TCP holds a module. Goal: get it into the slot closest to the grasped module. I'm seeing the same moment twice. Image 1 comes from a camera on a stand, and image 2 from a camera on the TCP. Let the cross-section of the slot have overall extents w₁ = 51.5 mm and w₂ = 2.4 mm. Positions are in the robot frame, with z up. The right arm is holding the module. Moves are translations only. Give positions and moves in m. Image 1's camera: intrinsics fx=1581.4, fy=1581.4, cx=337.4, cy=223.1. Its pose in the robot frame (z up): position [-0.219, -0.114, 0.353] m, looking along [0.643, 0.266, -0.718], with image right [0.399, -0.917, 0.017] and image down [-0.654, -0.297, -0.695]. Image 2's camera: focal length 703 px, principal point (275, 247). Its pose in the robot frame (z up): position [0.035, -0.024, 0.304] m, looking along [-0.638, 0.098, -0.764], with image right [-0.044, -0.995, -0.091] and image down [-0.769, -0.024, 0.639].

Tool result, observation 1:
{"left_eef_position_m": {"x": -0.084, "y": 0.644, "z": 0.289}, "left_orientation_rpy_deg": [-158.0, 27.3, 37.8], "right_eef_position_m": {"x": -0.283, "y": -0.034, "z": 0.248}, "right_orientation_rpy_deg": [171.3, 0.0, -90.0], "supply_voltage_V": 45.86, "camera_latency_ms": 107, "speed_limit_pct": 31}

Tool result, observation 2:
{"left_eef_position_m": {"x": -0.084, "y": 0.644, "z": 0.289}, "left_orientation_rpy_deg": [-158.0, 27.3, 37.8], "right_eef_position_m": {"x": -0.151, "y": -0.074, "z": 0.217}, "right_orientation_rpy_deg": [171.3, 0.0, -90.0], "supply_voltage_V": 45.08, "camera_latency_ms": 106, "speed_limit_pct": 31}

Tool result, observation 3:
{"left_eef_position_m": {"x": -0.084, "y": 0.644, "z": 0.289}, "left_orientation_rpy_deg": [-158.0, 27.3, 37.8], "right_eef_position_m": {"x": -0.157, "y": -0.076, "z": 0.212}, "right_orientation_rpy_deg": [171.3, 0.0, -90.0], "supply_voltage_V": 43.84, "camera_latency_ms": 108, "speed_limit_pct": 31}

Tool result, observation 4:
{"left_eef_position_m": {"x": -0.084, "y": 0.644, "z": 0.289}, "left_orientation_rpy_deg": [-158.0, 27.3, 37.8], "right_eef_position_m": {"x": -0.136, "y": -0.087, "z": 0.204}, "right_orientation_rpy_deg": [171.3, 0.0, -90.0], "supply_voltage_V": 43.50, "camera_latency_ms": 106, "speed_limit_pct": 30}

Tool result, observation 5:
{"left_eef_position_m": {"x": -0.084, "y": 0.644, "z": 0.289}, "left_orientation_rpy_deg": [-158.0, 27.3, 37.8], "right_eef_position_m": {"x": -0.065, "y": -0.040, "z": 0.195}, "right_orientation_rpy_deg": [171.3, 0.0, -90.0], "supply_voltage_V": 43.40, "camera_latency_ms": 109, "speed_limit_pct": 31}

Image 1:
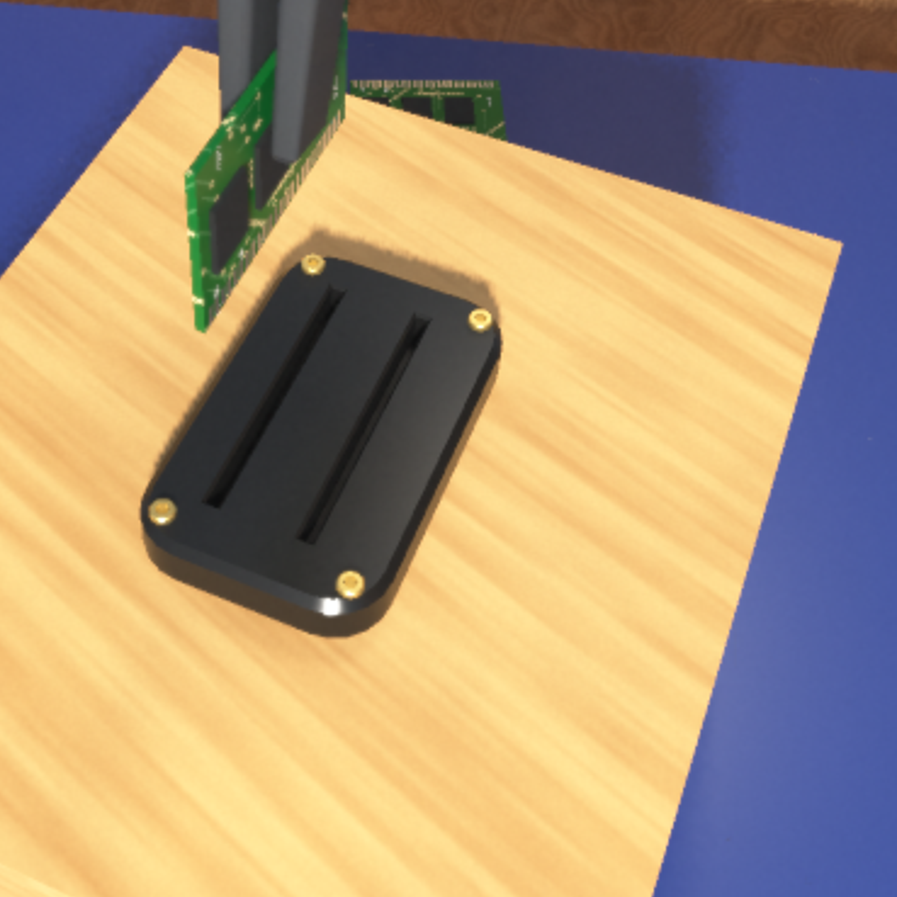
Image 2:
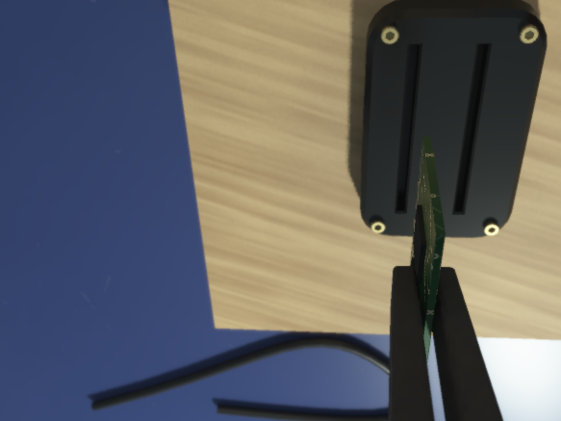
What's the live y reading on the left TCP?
0.644 m
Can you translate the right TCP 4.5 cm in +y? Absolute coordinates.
{"x": -0.065, "y": 0.005, "z": 0.195}
